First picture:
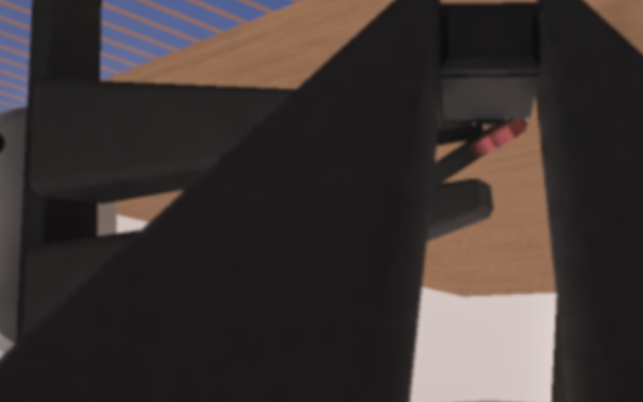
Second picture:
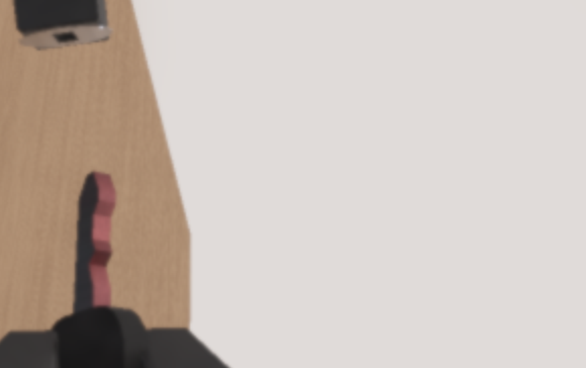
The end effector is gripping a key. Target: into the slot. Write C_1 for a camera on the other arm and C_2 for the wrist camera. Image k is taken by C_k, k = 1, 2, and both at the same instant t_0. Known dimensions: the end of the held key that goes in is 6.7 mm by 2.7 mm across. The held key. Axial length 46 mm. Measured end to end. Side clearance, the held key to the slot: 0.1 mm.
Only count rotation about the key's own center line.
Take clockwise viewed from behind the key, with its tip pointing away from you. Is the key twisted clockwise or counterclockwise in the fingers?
clockwise
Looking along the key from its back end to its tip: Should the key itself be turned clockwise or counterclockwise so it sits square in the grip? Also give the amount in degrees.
counterclockwise, 28°
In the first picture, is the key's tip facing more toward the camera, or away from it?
toward
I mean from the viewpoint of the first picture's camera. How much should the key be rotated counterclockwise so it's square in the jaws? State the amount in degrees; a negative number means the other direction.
-28
